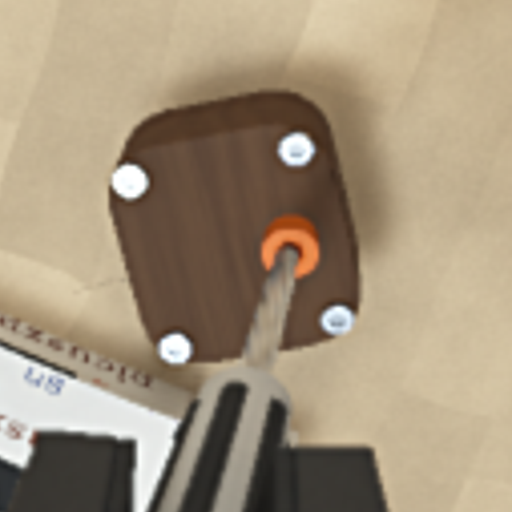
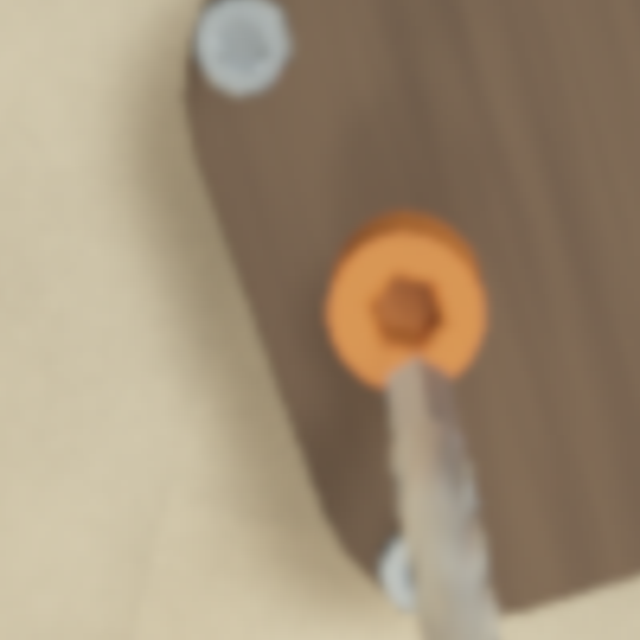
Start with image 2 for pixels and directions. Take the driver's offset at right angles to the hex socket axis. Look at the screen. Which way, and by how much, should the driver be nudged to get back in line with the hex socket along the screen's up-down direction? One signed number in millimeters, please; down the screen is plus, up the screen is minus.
-2.7 mm

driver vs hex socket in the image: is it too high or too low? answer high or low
low

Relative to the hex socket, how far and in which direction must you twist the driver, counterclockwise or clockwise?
Twist it 16° counterclockwise.

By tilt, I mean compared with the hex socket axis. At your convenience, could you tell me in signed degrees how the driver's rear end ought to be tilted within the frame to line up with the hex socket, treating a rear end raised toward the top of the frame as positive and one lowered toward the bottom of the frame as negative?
+8°

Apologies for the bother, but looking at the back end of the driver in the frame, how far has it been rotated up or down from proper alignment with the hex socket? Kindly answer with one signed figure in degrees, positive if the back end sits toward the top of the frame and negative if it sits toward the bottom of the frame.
-8°

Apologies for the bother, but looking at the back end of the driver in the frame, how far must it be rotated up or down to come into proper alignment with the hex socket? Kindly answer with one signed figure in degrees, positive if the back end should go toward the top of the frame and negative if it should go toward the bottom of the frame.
+8°

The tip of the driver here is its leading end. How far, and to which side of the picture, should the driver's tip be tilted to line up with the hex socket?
4° to the right

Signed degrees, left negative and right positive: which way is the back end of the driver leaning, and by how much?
+4°

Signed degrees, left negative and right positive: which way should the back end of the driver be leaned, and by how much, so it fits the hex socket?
-4°

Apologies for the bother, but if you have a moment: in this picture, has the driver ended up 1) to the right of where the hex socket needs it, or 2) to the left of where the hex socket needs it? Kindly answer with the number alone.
1

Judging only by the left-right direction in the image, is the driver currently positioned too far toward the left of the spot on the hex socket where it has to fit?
No

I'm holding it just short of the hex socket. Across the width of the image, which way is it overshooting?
To the right.
